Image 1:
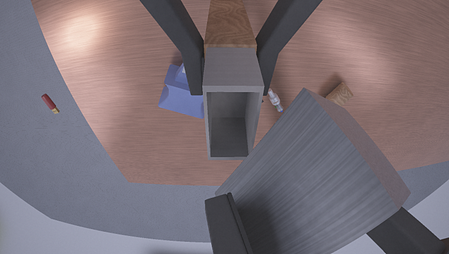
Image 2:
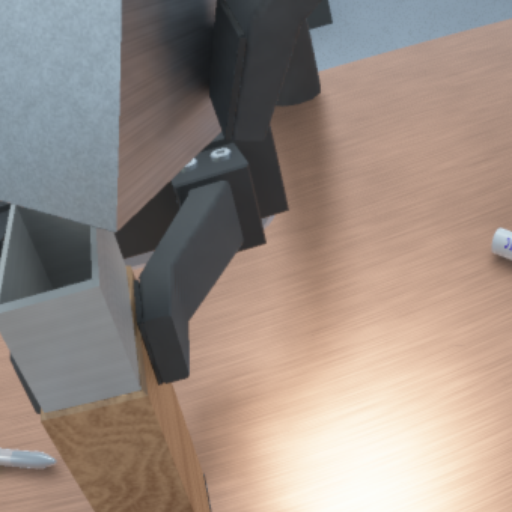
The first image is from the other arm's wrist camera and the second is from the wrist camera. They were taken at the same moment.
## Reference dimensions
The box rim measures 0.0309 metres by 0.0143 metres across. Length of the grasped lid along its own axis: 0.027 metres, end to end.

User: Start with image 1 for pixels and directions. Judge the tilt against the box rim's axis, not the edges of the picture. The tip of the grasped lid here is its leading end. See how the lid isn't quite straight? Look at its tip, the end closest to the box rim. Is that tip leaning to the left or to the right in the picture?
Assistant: Left
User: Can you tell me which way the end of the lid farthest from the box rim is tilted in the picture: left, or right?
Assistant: Right
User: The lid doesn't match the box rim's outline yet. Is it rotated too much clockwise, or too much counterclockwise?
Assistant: It's rotated too much clockwise.
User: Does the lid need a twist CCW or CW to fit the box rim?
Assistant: It needs a 30° twist CCW.
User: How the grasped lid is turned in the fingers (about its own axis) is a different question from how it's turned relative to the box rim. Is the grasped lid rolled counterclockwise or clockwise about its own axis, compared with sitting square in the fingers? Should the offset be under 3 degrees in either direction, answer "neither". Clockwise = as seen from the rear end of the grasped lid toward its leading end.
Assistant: clockwise
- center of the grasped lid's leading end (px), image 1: (279, 152)
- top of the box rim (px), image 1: (231, 129)
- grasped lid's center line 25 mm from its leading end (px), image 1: (329, 239)
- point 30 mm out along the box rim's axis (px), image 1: (235, 239)
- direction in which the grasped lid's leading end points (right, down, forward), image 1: [-0.32, -0.69, 0.65]
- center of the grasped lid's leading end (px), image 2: (111, 157)
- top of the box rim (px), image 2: (48, 236)
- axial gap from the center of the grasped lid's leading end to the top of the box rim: 8.5 mm
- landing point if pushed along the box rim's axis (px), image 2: (129, 209)
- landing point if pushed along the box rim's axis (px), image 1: (274, 127)
